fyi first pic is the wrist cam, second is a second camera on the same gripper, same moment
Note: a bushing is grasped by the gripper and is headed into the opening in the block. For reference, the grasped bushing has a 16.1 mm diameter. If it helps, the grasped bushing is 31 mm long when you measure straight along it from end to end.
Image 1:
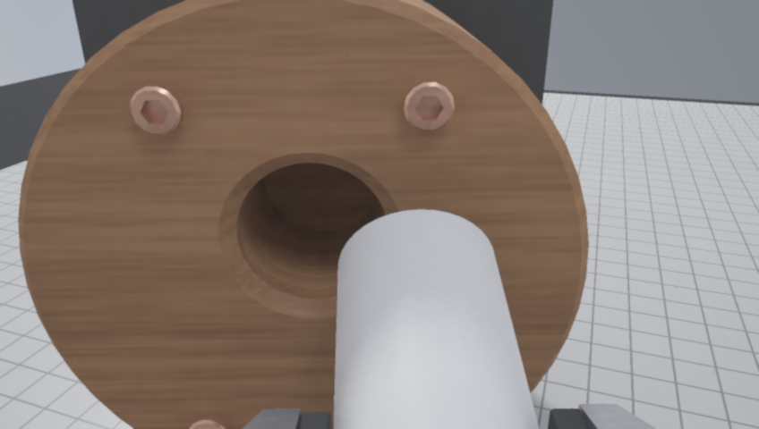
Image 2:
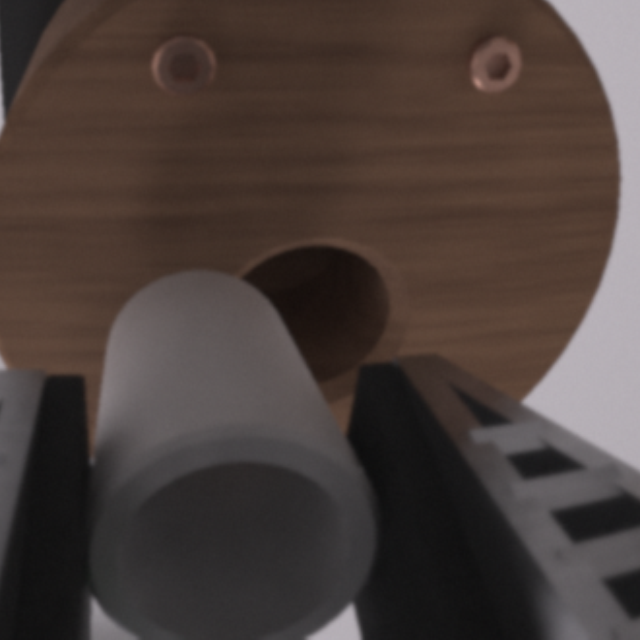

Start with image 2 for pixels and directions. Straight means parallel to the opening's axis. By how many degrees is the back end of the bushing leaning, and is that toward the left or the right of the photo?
3°, toward the right.
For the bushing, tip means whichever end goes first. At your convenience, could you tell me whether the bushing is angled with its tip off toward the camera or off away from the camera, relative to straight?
Away
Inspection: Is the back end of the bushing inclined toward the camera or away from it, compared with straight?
The back end is inclined 16° toward the camera.
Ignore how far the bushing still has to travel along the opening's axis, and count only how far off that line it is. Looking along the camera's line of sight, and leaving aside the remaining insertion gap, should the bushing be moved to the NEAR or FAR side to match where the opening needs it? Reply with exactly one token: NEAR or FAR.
FAR
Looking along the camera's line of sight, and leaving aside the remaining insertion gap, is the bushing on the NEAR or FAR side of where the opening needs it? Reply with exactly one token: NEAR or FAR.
NEAR
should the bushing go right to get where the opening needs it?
yes
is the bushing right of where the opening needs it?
no
